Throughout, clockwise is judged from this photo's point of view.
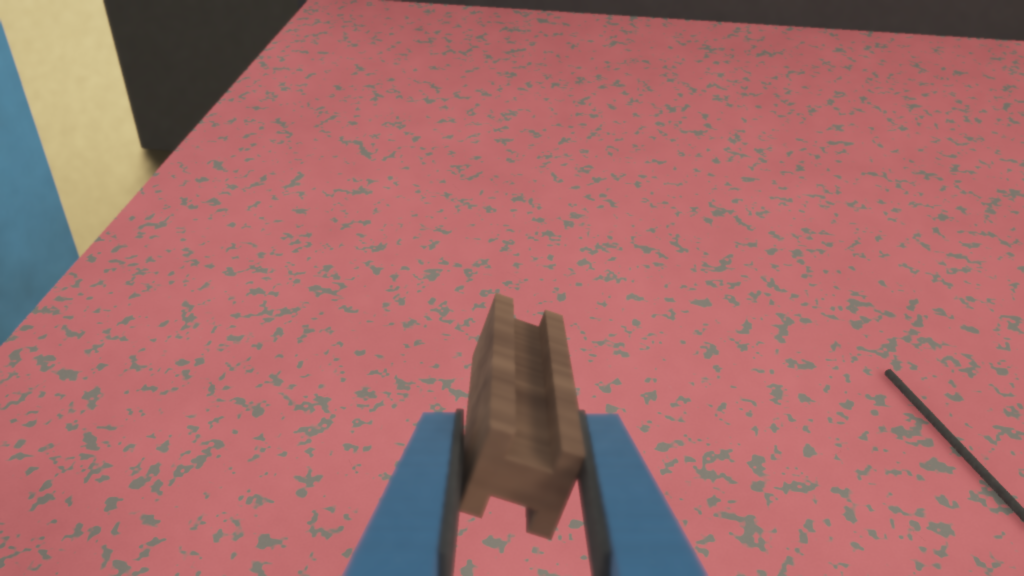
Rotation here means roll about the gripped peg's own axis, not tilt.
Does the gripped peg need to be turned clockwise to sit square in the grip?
No
